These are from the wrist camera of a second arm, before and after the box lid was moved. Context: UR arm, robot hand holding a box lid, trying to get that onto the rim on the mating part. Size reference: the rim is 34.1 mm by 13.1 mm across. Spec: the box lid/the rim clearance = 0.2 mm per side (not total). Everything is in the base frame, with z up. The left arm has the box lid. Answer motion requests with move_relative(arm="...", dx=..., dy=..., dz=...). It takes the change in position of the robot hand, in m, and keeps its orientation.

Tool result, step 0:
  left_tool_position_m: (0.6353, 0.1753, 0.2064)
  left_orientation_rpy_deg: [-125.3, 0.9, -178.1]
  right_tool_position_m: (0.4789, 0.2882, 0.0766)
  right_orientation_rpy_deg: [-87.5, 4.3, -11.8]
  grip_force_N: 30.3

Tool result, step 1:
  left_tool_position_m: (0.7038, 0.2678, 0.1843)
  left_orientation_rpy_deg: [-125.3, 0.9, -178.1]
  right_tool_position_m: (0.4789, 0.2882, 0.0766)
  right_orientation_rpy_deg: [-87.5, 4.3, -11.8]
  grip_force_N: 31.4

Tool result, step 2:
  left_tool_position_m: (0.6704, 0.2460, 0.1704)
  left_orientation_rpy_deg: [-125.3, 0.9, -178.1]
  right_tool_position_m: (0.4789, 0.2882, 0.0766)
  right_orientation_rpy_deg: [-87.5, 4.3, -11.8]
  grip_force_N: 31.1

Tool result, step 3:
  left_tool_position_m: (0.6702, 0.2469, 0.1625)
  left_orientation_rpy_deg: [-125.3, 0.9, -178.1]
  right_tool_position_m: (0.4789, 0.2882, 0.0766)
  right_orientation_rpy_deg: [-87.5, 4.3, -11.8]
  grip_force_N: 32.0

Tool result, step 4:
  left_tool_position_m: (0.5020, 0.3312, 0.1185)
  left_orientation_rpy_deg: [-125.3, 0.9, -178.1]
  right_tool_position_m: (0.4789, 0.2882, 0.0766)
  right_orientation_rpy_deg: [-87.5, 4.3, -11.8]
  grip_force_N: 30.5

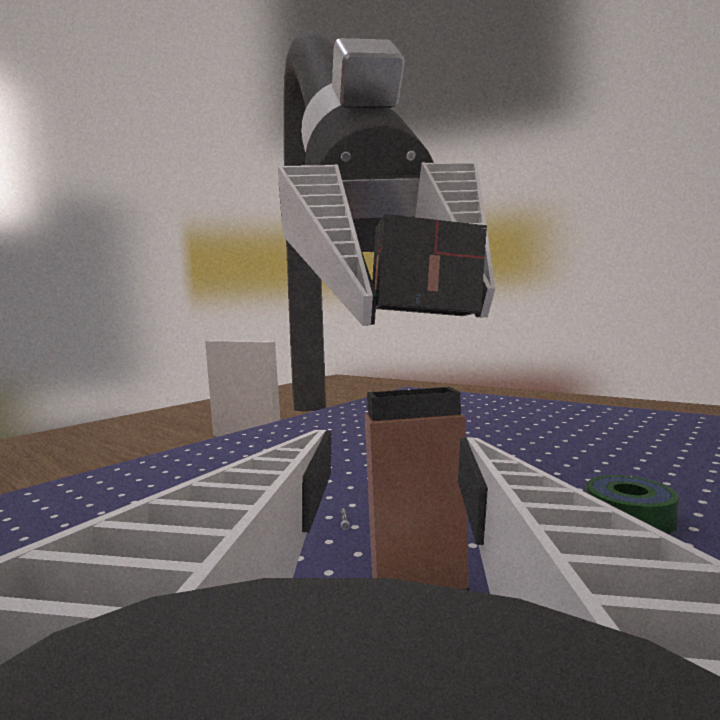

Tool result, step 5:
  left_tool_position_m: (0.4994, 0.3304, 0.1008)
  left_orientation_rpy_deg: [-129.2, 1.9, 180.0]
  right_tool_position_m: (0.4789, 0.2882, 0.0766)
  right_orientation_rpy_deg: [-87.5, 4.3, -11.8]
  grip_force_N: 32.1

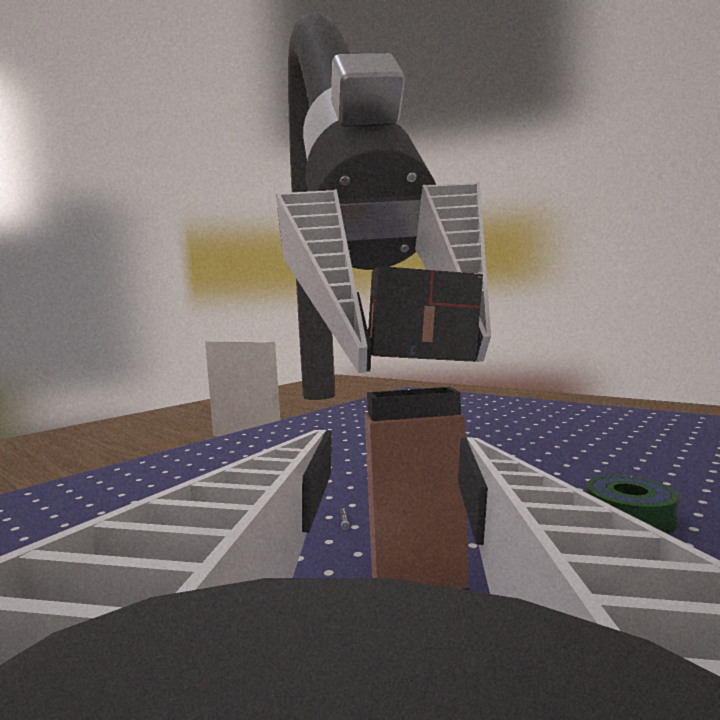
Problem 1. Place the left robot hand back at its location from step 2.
move_relative(arm="left", dx=0.1710, dy=-0.0844, dz=0.0696)
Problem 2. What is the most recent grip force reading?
32.1 N
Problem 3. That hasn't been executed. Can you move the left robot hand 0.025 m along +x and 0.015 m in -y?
move_relative(arm="left", dx=0.0250, dy=-0.0150, dz=0.0000)
